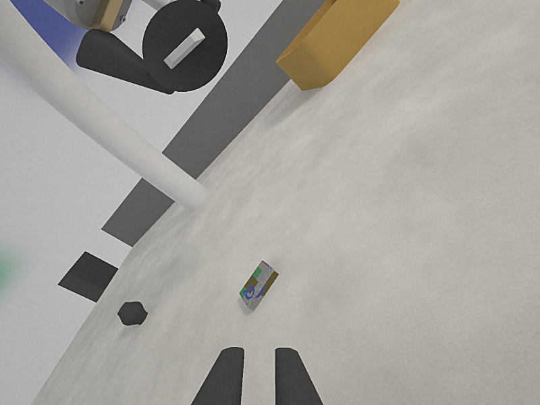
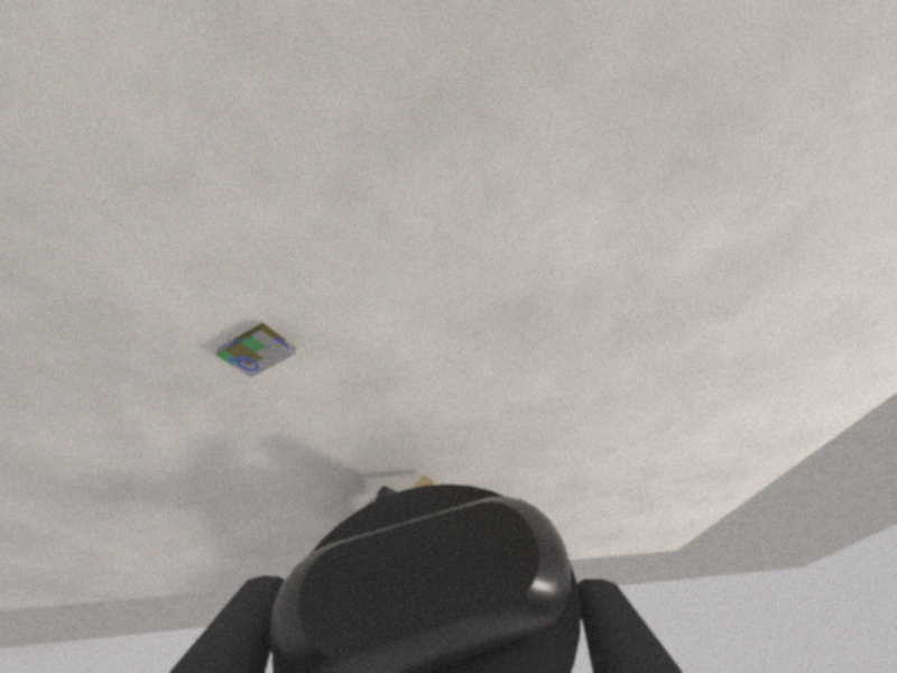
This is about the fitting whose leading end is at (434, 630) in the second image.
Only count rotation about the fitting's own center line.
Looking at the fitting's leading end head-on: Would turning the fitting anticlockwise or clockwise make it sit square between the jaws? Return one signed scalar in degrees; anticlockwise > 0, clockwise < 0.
16.1
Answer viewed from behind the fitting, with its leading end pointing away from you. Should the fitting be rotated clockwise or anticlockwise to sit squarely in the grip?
clockwise
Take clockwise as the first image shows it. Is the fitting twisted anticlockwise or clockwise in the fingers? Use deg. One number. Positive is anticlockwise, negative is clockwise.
-16.1
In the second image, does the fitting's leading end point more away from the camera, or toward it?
away
